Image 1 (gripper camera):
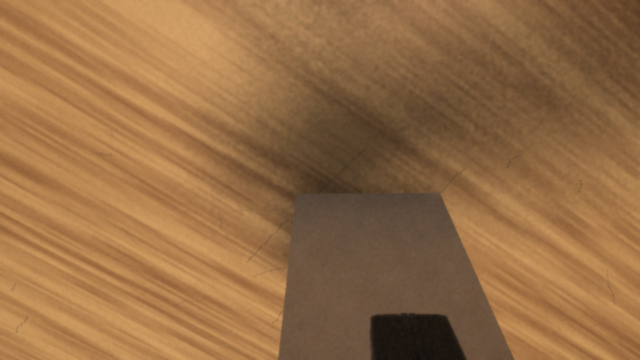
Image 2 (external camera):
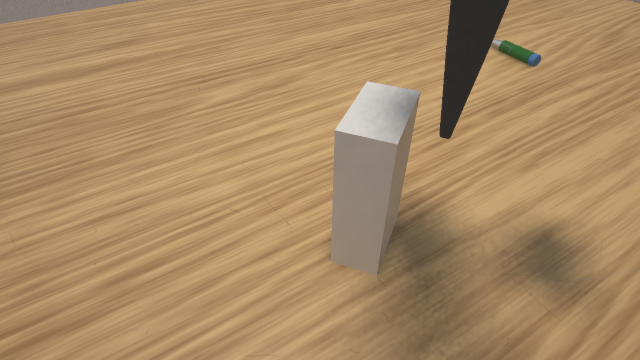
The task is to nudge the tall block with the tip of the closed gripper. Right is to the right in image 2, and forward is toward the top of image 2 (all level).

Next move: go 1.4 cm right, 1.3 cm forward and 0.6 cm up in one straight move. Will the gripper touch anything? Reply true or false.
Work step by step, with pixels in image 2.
Path of the gripper's tip: (446, 131) to (467, 110)
Height above the table: 10.5 cm to 11.1 cm
Nothing is in the way.
Answer: false
